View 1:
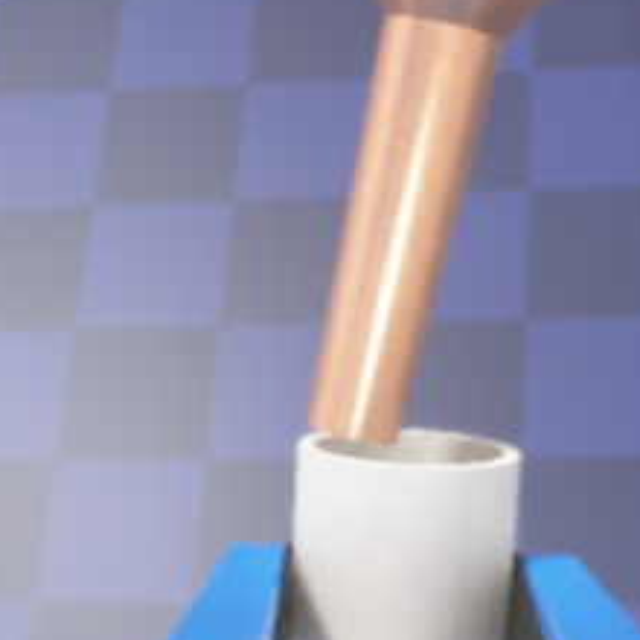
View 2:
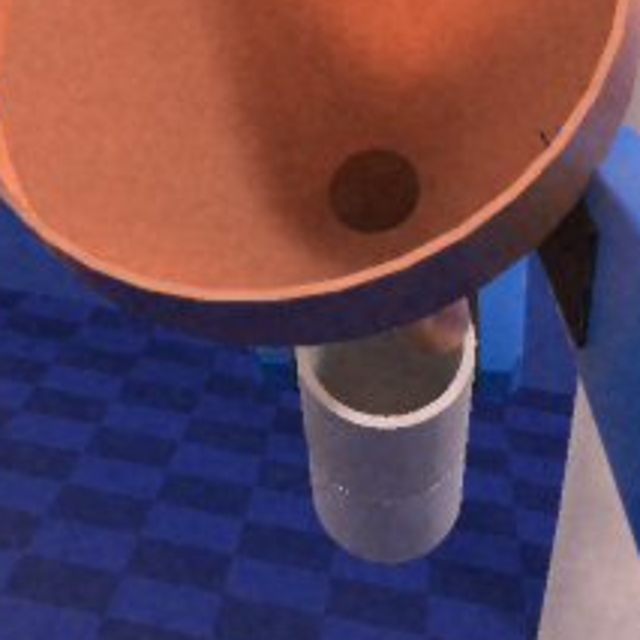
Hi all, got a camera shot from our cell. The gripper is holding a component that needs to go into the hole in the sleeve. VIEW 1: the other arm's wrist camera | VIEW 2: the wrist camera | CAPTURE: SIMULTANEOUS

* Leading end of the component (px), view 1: (351, 434)
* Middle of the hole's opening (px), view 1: (408, 447)
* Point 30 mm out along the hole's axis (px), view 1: (428, 117)
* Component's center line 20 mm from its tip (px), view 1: (400, 218)
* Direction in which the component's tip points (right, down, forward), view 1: [-0.22, 0.96, 0.18]
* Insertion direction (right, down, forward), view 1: [-0.04, 0.97, 0.23]
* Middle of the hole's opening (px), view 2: (384, 341)
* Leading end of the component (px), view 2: (432, 319)
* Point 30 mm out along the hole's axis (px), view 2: (383, 227)
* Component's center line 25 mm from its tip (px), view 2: (394, 236)
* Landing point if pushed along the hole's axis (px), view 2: (432, 324)
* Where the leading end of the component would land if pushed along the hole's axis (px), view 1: (350, 449)

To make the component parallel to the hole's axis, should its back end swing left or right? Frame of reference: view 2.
Right

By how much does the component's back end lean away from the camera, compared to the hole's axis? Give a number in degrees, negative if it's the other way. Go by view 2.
-3

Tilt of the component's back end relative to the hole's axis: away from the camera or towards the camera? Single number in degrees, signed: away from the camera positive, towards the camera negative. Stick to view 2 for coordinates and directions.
-3

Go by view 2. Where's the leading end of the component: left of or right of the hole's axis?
Right

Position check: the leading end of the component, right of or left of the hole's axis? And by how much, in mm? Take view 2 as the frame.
5.4 mm right

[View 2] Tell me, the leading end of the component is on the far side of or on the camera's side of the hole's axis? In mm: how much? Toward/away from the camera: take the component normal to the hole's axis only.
2.4 mm to the far side

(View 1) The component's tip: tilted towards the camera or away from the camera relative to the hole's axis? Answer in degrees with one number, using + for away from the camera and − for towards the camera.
-3

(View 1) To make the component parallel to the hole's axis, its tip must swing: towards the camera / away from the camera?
Away

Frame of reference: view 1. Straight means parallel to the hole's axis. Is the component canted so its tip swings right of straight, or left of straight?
Left

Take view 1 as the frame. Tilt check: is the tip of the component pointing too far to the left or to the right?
left
